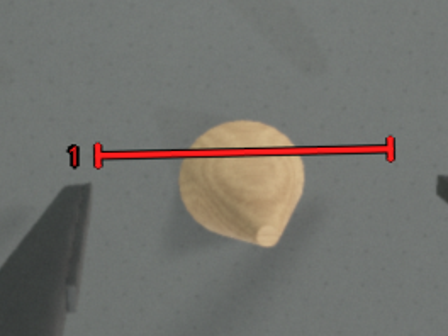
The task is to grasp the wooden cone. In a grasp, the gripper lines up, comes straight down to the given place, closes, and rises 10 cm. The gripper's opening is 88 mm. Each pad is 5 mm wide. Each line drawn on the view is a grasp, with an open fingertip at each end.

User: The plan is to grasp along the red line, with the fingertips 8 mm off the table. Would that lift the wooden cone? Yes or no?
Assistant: No
